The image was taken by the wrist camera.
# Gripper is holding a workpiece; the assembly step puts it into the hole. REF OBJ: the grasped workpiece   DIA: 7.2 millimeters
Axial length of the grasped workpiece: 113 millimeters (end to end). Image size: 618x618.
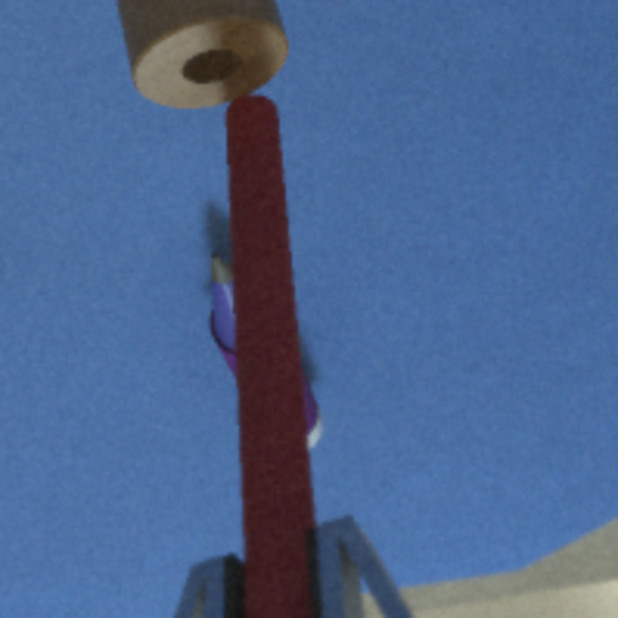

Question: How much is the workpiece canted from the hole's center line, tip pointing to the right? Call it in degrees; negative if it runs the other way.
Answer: 7
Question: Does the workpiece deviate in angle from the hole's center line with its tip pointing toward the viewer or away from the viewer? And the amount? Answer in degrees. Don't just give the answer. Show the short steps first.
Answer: If it were straight, the workpiece would be seen about 60° from end-on
It's seen about 40° from end-on
Its rear end leans 60 - 40 = 20° toward the viewer, so its tip points away from the viewer
Final answer: 20° away
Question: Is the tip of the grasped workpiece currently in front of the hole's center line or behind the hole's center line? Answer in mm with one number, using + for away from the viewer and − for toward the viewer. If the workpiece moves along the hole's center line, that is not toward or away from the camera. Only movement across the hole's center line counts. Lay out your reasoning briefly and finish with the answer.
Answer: Tip at [251, 114], hole at [211, 66]
Gap along the axis ≈ 1.5 mm
Pushed straight in, it lands at [249, 105]
Its miss has a component of 47.0 px away from the viewer
Scale that way ≈ 3.87 px/mm
Offset = 47.0 / 3.87 = 12.1 mm
Final answer: 12.1
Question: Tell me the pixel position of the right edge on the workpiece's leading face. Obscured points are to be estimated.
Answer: [277, 110]
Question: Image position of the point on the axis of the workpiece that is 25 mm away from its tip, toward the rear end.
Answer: [260, 247]
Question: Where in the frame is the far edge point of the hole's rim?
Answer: [215, 81]
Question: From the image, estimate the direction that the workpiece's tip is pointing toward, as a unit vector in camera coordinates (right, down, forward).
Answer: [-0.01, -0.61, 0.79]
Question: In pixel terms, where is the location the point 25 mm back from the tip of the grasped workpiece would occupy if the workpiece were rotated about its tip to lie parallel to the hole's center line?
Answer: [295, 281]
